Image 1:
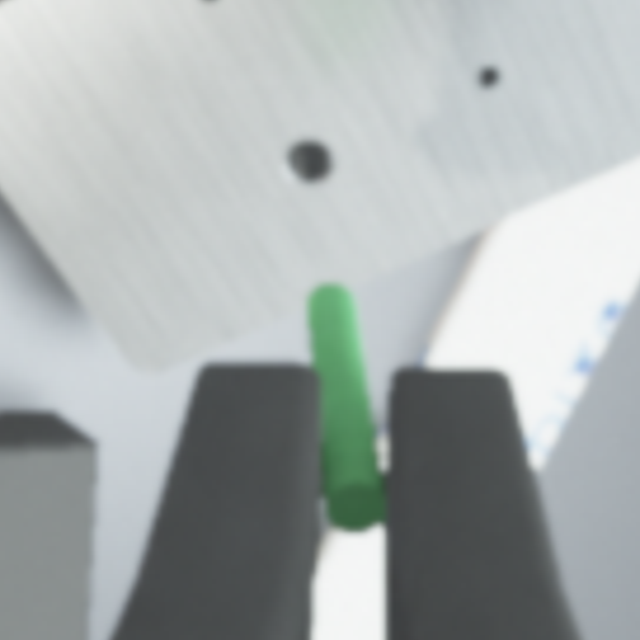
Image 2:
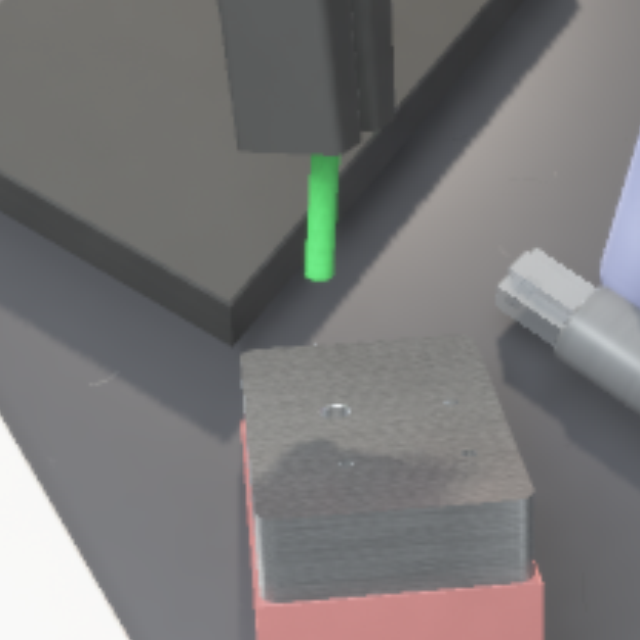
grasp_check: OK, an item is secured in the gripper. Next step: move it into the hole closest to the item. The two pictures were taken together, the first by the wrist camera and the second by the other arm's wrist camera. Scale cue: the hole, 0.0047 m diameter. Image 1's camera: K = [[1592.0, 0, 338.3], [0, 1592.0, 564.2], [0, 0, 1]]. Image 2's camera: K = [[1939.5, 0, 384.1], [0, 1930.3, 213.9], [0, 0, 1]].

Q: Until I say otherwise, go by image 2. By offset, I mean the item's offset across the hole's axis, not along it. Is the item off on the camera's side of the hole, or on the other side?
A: the camera's side
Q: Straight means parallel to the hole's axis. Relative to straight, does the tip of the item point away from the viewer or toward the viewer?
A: away
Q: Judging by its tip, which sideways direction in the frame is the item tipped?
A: Left
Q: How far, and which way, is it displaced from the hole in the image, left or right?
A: 1.5 mm left
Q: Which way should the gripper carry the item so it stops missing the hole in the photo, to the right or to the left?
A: It should carry it to the right.
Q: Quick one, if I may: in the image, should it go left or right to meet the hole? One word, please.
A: right
